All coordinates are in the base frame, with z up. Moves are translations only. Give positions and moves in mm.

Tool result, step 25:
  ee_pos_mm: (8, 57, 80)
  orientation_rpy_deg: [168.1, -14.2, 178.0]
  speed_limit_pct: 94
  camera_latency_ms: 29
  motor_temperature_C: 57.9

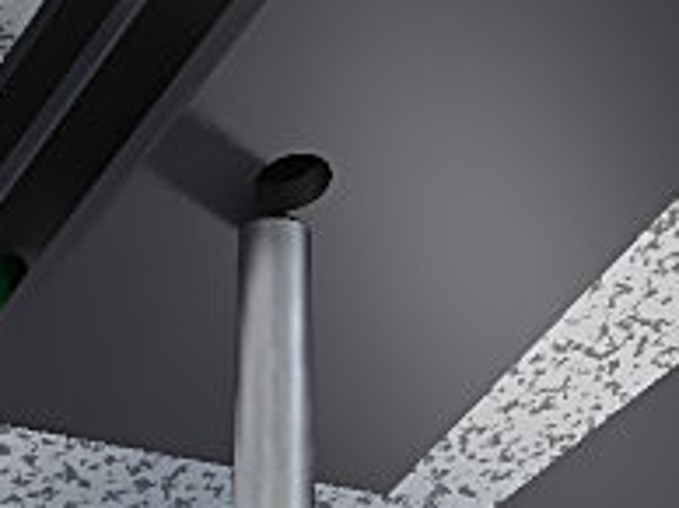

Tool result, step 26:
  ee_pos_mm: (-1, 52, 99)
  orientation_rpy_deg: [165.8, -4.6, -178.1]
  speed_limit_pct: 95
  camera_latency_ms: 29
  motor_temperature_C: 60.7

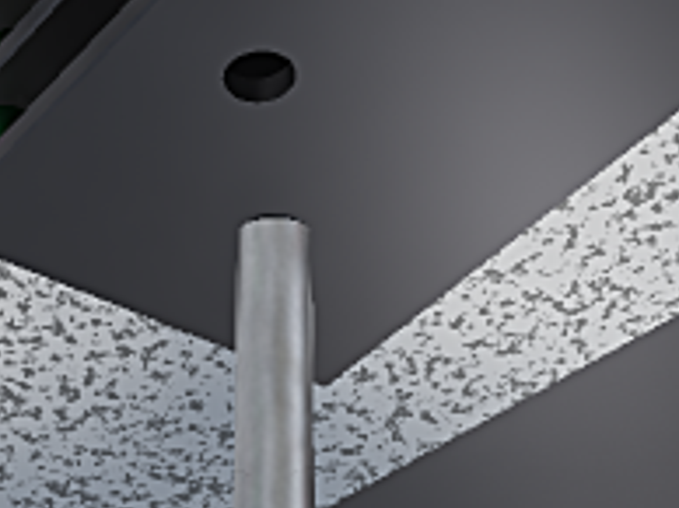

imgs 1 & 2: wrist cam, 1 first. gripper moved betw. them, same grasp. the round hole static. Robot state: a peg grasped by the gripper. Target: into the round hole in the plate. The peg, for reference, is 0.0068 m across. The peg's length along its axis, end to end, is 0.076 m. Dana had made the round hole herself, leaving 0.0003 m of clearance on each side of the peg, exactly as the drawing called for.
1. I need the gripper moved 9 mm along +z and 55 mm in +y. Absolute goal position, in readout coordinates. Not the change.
(-1, 107, 108)

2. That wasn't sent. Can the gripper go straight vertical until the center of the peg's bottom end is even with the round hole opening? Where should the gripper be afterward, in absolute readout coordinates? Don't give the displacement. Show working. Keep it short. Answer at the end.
Now at (-1, 52, 99)
Move by (0, 0, -19)
x: -1 + 0 = -1
y: 52 + 0 = 52
z: 99 - 19 = 80
So: (-1, 52, 80)

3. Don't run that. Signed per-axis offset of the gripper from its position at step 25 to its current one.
(-9, -5, 19)
